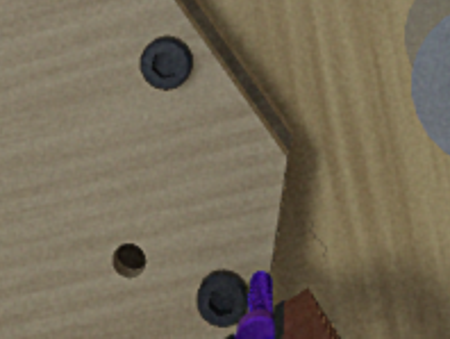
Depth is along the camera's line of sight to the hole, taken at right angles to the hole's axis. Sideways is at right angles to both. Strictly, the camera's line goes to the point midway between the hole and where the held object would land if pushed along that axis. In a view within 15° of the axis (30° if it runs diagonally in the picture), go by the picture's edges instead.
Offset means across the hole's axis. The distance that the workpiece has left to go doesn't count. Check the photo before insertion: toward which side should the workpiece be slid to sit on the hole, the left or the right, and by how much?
The left, 17 mm
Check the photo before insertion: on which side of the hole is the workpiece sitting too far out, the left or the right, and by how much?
The right, 17 mm
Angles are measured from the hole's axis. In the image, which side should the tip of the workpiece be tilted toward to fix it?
Right
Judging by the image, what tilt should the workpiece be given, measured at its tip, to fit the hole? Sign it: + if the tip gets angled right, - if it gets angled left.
5.3°
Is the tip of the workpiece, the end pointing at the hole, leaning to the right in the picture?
No
